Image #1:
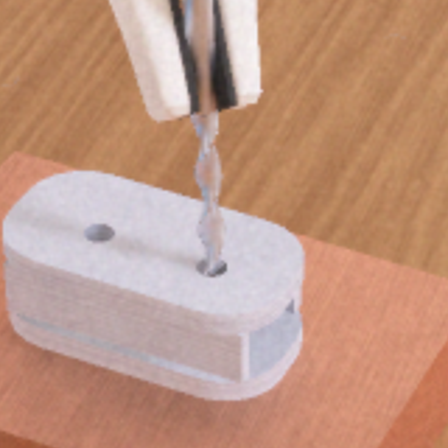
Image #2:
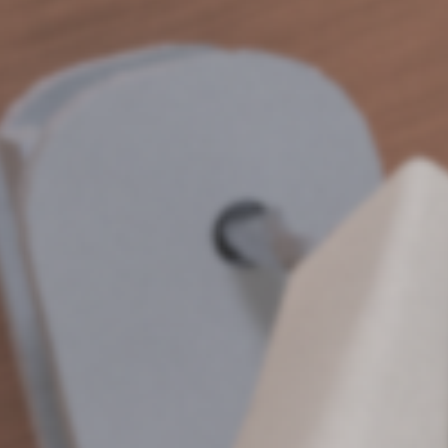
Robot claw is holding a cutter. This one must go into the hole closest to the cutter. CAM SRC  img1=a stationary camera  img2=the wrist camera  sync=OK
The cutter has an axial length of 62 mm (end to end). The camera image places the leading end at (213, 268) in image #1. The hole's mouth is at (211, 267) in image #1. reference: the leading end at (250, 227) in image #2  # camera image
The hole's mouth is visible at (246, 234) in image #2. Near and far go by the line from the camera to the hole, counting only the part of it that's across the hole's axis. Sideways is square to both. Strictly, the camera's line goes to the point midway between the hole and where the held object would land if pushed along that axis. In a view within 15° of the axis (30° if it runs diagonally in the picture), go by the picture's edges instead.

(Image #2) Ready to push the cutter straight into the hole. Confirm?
No. Tilt the cutter's tail end 2° toward the camera, pivoting on its leading end. Move the cutter 0.7 mm down in the image. Then push it straight in.
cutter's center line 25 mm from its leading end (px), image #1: (206, 152)
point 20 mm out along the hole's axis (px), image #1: (211, 174)
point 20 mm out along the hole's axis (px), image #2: (330, 266)
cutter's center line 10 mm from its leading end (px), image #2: (294, 245)
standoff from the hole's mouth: 0.2 mm
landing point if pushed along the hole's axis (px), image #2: (249, 227)
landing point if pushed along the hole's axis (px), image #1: (213, 269)
